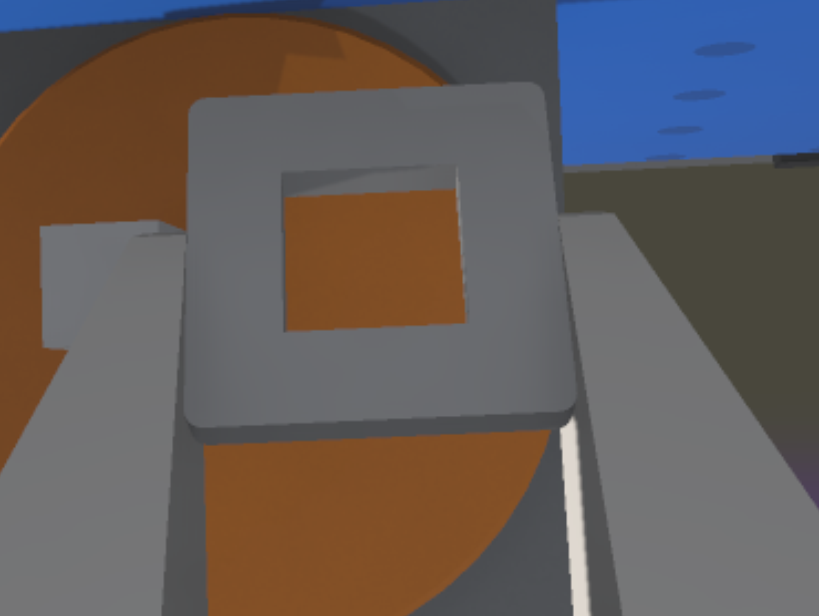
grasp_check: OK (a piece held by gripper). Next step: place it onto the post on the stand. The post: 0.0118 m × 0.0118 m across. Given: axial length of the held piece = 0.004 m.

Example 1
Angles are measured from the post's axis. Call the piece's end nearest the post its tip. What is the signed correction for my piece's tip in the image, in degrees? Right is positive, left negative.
6°

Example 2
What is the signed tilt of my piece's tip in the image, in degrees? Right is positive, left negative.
-6°

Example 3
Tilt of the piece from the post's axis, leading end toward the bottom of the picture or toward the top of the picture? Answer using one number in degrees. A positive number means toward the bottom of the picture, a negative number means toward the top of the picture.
+23

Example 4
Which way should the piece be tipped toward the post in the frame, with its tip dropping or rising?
rising

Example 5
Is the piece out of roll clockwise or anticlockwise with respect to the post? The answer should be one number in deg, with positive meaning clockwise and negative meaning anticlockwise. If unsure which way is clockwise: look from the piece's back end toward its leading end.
-2

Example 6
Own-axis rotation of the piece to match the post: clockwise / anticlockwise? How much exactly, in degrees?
2 degrees clockwise

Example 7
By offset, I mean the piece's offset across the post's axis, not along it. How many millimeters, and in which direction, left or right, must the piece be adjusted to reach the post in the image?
28 mm, left
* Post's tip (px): (100, 284)
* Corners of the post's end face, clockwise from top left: (40, 226), (158, 220), (161, 343), (42, 347)
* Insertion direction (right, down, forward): [0.16, 0.04, 0.99]
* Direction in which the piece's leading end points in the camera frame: [0.05, 0.43, 0.90]
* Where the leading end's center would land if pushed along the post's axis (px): (393, 281)
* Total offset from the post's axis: 28 mm
